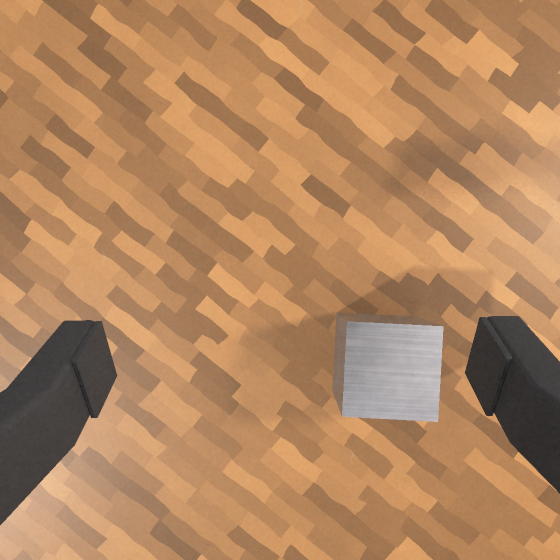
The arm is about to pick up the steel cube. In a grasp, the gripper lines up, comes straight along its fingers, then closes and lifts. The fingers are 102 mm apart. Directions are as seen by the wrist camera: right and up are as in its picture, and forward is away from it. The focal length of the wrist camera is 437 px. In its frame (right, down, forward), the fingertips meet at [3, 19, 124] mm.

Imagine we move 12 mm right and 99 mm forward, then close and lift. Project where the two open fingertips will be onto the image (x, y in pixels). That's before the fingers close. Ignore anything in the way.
[208, 318] and [409, 316]

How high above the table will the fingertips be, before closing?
31 mm

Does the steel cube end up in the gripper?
No.

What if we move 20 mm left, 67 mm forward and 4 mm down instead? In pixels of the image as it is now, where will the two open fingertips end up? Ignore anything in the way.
[124, 334] and [357, 332]

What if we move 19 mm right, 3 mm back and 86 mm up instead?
[175, 41] and [546, 32]
